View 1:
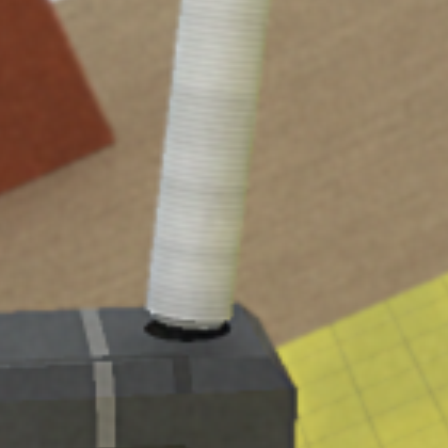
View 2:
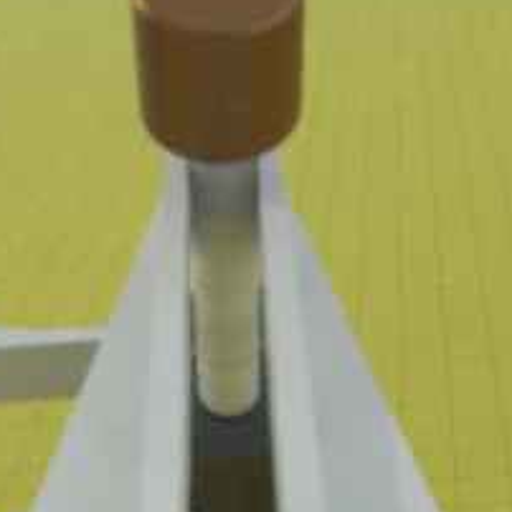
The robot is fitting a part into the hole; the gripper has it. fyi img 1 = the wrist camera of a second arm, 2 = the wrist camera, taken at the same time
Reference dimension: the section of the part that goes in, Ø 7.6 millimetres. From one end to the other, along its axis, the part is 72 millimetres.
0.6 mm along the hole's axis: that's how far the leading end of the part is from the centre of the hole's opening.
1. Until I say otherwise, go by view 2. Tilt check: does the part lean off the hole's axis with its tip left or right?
Left
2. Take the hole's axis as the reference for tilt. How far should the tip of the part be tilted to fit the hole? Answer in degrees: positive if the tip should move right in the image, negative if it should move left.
+4°
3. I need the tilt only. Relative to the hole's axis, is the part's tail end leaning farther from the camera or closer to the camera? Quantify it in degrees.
8 degrees closer
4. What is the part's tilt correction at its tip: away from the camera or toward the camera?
The tip needs 8° toward the camera.
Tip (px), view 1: (187, 321)
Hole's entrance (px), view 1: (187, 328)
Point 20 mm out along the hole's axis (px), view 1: (186, 103)
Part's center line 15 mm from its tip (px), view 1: (207, 152)
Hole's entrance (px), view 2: (229, 396)
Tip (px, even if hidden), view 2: (229, 393)
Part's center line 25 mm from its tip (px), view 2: (225, 275)
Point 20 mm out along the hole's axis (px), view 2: (210, 287)
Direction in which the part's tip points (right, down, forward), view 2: [-0.01, 0.71, 0.70]
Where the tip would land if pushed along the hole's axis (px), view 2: (229, 396)
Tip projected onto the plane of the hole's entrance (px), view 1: (187, 328)
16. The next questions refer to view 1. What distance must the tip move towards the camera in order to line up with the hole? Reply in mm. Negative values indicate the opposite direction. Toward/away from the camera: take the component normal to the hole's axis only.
0
